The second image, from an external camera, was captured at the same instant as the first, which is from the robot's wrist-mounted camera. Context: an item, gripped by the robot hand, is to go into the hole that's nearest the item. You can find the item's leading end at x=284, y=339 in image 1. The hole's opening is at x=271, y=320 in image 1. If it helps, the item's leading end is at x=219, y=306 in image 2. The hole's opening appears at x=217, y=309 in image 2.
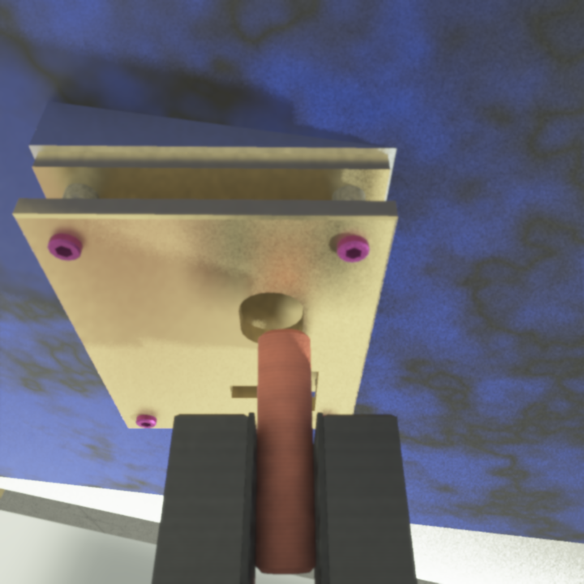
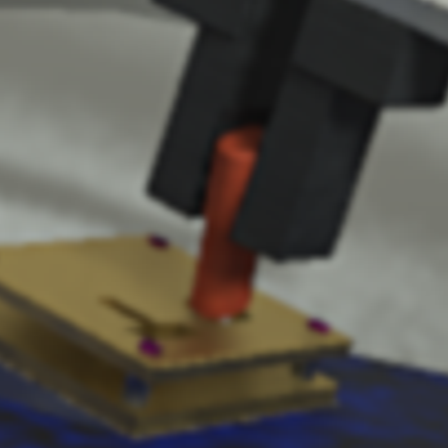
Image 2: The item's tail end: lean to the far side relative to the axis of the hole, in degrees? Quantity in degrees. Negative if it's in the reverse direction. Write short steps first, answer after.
If it were straight, the item would be seen about 74° from end-on
It's seen about 61° from end-on
Its tail end leans 74 - 61 = 13° to the near side, so its tip points to the far side
Answer: -13
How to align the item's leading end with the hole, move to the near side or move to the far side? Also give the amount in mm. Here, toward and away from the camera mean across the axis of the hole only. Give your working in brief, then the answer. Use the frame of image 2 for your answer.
Image 2: tip at x=219, y=306, hole at x=217, y=309
Image 1: tip at x=284, y=339, hole at x=271, y=320
Let g be the gap along the axis, d the offset away from image 2's camera, and s the offset to the right in image 2
s ≈ 0.3 mm
In image 2 it looks 0.7 mm out along the axis: 0.96 g + 0.27 d = 0.7
In image 1 it looks 3.2 mm out along the axis: 0.83 g - 0.48 d - 0.29 s = 3.2
Solving: g = 1.8 mm, d = -3.8 mm
Answer: 3.8 mm to the far side
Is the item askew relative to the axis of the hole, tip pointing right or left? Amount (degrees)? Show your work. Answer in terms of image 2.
Tip at x=219, y=306
30 mm back along its center line: x=245, y=164
If it were straight, that would be at x=268, y=157
The difference has a component of 19.5 px left
At about 5.42 px/mm, that's 19.5 / 5.42 = 3.6 mm
Its tail end leans asin(3.6 / 30) = 7° that way, so its tip points right
Answer: 7° right
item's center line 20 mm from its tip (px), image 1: x=285, y=463
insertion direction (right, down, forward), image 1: [0.00, -0.80, 0.60]
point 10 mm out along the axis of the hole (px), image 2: x=233, y=260
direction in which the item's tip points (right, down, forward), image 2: [-0.14, 0.92, 0.37]
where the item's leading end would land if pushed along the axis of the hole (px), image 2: x=216, y=315
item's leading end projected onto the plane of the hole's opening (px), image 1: x=284, y=331
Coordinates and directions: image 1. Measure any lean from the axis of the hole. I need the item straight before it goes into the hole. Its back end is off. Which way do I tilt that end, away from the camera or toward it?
Toward the camera.
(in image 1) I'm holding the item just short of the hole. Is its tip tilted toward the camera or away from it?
Toward the camera.
